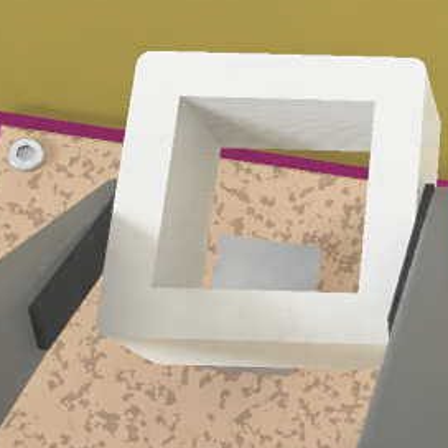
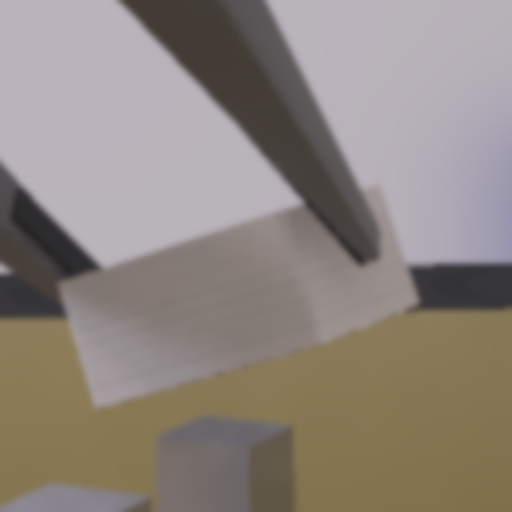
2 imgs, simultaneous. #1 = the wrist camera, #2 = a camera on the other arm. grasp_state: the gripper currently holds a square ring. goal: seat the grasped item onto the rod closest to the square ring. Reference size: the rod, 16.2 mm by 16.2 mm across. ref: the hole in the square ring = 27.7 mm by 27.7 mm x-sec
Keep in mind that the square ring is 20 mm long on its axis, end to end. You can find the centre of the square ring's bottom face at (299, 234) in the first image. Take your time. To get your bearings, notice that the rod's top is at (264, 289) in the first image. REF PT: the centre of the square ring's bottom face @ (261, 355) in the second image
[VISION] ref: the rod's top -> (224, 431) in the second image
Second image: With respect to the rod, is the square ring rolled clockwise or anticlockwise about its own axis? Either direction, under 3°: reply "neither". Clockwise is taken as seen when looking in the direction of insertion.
neither
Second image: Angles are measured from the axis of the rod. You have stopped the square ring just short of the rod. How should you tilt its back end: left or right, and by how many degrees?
Right, 16°
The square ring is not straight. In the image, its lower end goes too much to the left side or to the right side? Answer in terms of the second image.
right
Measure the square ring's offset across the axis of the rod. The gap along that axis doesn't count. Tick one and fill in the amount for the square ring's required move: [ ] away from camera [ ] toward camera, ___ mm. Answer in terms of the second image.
Toward camera, 5 mm
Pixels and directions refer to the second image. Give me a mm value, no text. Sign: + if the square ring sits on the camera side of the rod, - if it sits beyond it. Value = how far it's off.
-5
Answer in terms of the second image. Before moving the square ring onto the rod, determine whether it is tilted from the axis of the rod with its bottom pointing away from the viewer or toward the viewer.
Toward
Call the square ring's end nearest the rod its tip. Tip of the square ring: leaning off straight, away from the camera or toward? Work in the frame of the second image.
Toward
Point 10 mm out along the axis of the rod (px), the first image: (270, 275)
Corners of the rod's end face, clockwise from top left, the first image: (219, 233), (321, 247), (309, 345), (204, 333)
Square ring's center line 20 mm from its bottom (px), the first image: (267, 192)
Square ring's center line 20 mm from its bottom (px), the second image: (223, 235)
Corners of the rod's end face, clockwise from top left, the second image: (154, 437), (202, 415), (293, 425), (248, 447)
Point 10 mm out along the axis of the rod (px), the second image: (223, 367)
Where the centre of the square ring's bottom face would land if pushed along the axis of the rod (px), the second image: (263, 424)
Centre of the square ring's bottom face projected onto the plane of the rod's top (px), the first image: (292, 251)
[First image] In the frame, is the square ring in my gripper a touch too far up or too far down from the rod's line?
up
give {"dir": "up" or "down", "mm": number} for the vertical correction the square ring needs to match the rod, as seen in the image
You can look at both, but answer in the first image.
{"dir": "down", "mm": 7}
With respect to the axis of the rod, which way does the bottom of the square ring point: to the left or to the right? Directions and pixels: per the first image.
Right
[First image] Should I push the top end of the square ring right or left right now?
Right
